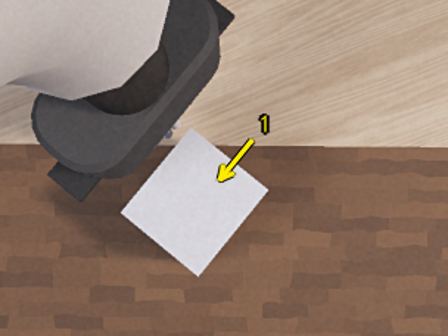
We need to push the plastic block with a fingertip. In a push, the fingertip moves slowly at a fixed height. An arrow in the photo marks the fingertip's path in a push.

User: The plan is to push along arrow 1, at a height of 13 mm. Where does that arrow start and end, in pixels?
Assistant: From (251, 141) to (220, 179)

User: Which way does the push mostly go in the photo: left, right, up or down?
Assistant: down

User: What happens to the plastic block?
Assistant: It slides along with almost no turn.
